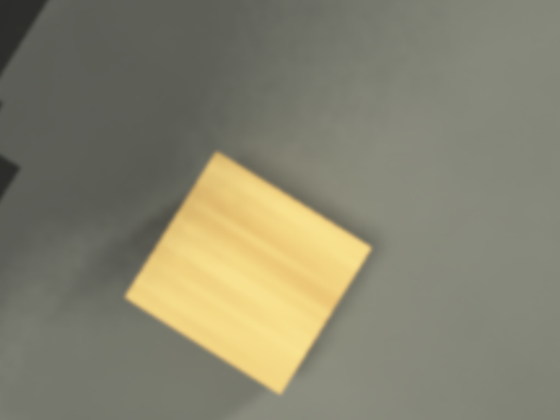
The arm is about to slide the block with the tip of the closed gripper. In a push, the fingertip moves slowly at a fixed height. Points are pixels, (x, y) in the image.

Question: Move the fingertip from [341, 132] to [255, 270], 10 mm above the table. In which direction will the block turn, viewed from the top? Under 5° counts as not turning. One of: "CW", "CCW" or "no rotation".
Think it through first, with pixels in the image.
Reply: In the image, it goes mostly down.
The center of mass is at [251, 273].
The push's line passes through the center of mass.
Pushing down, through the center of mass, slides it with almost no turn.
Answer: no rotation
